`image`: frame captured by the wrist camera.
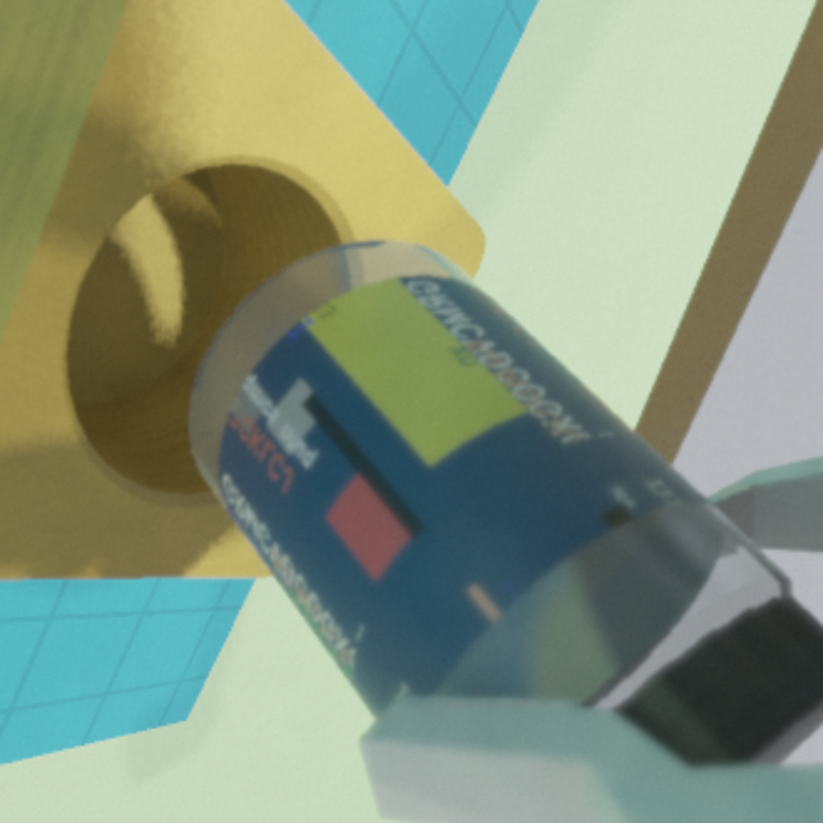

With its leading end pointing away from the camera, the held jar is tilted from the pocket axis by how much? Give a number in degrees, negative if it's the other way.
11
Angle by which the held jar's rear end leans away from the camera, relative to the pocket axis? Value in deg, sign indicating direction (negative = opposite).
-11
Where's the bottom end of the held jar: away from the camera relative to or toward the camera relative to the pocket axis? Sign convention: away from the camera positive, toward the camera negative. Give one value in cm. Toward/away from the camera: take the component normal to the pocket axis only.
0.47
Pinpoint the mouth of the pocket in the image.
(241, 352)
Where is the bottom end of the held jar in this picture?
(352, 395)
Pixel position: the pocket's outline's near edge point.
(100, 268)
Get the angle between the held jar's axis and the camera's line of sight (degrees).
46
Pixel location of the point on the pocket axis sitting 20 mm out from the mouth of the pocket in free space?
(338, 412)
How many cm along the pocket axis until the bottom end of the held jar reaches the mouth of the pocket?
1.75 cm
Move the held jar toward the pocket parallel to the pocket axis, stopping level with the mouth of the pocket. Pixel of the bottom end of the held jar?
(270, 344)
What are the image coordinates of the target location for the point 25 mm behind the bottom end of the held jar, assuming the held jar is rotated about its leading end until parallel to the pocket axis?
(478, 472)
